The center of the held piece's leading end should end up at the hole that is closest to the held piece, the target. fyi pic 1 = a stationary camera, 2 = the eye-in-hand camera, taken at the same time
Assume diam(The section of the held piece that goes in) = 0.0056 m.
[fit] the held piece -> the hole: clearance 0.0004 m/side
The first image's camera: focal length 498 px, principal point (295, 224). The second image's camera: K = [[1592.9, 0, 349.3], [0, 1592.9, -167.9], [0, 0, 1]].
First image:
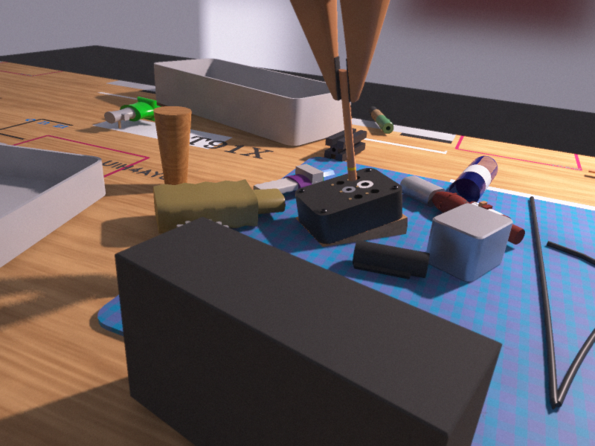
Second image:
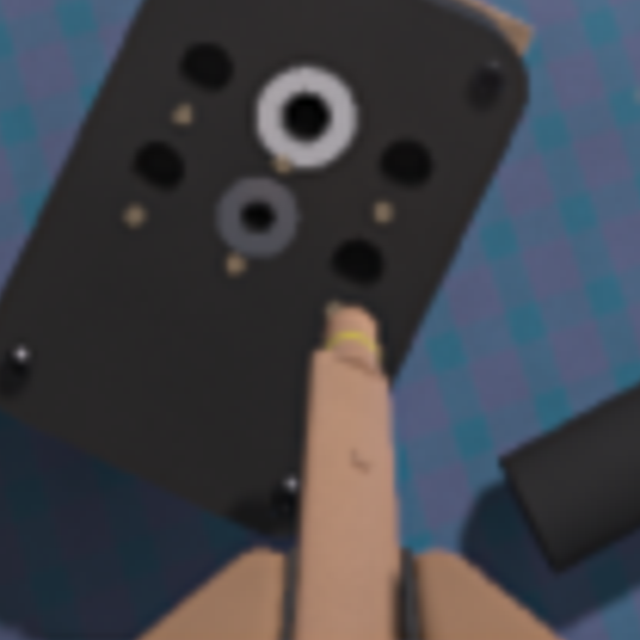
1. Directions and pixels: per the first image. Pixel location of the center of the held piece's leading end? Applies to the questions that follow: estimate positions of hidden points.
(352, 179)

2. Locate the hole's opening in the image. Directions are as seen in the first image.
(358, 196)

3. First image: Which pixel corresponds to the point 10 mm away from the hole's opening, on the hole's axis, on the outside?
(357, 183)

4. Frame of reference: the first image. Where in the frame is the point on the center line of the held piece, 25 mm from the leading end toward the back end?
(349, 143)

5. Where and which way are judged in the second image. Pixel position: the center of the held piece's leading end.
(350, 334)

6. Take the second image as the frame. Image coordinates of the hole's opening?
(357, 265)

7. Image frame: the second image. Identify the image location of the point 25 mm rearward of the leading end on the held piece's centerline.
(350, 426)

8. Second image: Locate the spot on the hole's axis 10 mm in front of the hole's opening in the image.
(357, 290)

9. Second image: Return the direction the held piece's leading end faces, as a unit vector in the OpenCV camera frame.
[0.00, -0.02, 1.00]

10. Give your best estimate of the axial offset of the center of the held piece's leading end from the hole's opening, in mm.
14.3

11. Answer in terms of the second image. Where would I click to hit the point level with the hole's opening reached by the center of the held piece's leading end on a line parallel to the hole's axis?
(350, 294)

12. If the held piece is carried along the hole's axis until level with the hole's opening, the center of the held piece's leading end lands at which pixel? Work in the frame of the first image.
(354, 198)

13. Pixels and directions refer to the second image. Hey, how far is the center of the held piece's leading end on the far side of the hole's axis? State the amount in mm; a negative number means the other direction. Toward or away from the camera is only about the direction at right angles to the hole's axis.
3.4

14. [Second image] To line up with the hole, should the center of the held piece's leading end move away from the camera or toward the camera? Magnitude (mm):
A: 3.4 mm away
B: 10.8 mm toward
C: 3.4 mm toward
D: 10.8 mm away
C

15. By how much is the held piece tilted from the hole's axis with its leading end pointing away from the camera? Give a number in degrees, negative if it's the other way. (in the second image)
-1

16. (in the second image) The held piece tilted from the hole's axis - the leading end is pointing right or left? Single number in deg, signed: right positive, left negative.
0

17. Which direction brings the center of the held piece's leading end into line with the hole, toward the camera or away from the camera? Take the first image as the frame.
away
